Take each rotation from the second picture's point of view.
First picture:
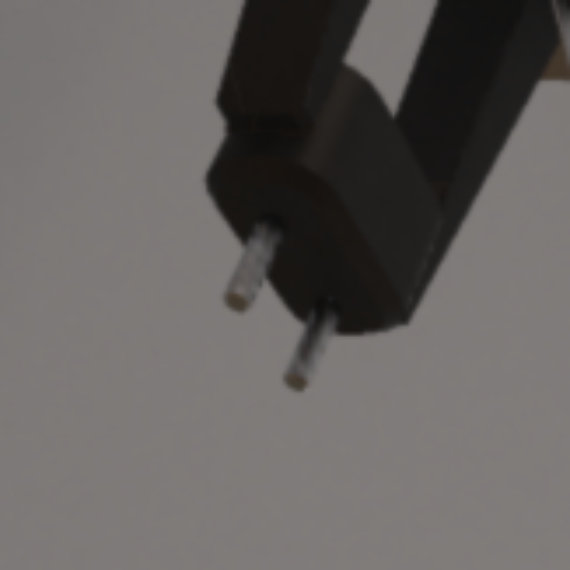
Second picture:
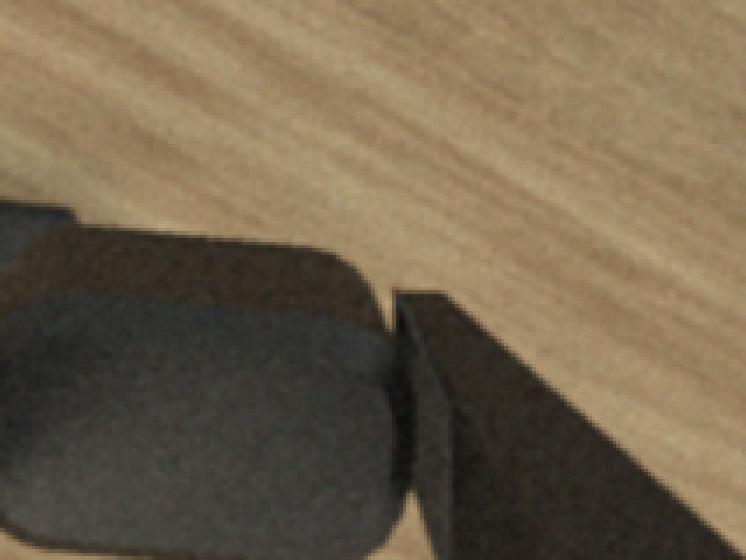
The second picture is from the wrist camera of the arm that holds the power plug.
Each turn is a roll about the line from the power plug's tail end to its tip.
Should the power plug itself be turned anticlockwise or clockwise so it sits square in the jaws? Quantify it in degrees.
Anticlockwise, 6.3°
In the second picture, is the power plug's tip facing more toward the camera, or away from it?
Away
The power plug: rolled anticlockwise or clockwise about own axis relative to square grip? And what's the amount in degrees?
Clockwise, 6.3°
